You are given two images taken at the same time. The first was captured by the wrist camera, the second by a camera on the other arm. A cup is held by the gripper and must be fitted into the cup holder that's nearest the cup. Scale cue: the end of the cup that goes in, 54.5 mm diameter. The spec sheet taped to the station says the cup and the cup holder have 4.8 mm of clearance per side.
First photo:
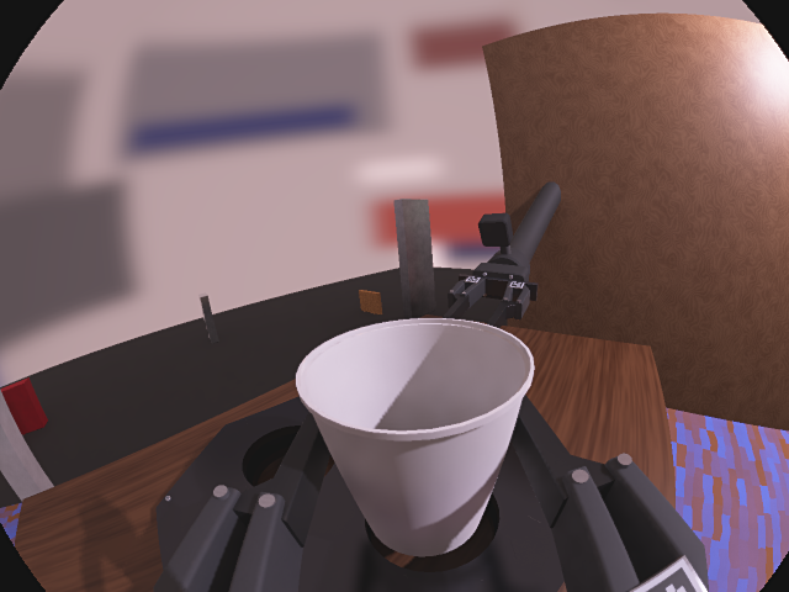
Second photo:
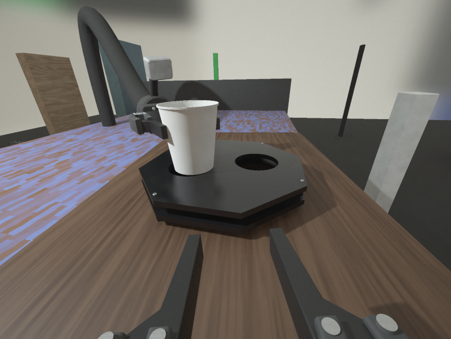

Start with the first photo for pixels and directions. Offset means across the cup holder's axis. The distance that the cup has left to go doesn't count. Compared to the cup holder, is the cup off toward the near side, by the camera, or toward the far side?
Toward the far side, 3 mm.
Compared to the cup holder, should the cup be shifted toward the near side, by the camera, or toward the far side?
Toward the near side, 3 mm.
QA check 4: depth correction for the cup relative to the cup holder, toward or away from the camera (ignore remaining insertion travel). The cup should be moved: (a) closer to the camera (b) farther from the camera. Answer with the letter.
a
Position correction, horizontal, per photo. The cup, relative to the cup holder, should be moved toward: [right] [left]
Right
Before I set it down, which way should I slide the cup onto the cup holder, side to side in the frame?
Right
